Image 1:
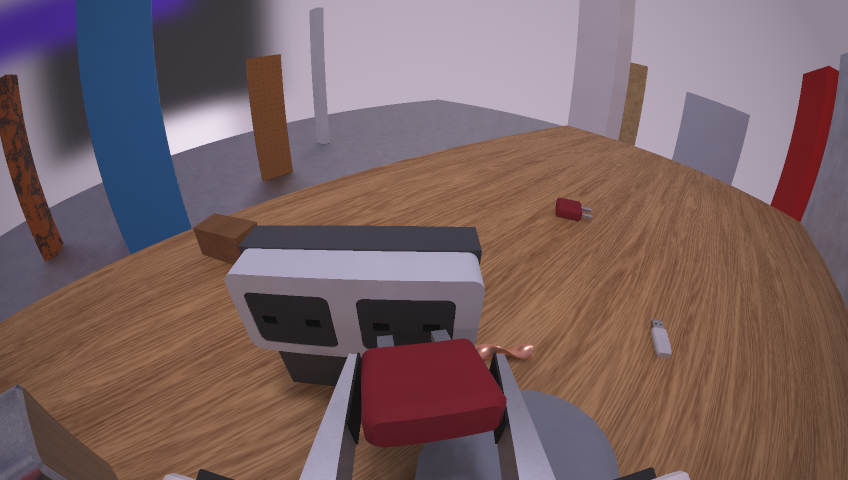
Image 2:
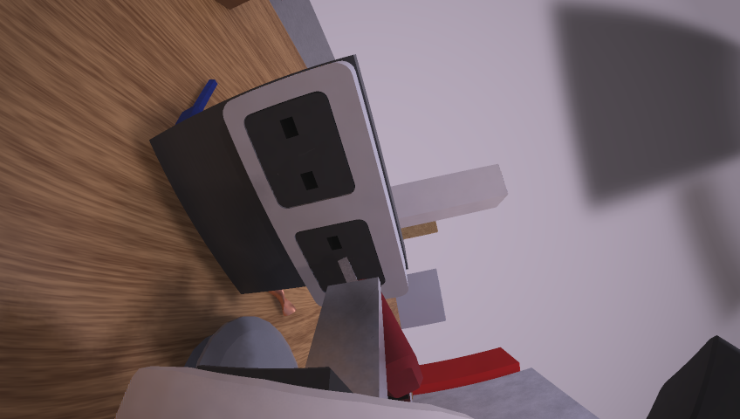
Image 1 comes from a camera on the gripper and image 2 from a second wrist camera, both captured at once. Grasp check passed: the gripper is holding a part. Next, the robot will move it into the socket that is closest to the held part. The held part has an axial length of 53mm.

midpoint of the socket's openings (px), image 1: (406, 327)
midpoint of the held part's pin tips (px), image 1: (411, 336)
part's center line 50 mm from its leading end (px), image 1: (436, 422)
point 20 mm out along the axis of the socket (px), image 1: (404, 364)
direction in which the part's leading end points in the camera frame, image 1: [-0.17, -0.21, 0.96]
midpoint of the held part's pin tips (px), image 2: (351, 277)
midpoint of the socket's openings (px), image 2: (342, 261)
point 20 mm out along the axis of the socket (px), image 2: (338, 293)
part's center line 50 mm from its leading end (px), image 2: (399, 378)
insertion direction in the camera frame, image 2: [0.00, -0.53, 0.85]
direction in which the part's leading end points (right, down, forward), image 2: [-0.36, -0.56, 0.75]
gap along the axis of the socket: 9 mm
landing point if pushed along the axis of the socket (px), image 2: (352, 263)
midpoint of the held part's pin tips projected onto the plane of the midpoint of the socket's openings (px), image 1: (412, 321)

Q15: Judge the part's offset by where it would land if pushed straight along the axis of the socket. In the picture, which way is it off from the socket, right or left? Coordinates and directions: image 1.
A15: right

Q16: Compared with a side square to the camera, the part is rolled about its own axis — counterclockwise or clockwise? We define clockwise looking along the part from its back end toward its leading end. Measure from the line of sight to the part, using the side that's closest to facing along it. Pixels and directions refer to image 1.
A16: clockwise

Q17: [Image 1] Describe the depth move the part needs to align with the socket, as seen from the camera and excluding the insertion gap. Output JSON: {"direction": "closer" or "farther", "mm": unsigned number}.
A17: {"direction": "farther", "mm": 4}

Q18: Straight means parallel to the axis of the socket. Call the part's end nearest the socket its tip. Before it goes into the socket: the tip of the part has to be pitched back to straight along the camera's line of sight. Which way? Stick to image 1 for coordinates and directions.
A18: Toward the lens

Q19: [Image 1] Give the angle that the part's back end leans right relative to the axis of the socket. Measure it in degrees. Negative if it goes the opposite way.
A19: 9

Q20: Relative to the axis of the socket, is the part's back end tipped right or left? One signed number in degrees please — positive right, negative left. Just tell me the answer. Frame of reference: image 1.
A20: 9

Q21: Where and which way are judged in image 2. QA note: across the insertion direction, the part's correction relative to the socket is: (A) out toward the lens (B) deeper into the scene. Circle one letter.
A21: A

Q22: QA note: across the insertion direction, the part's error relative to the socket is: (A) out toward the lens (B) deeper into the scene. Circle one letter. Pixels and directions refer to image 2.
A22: B
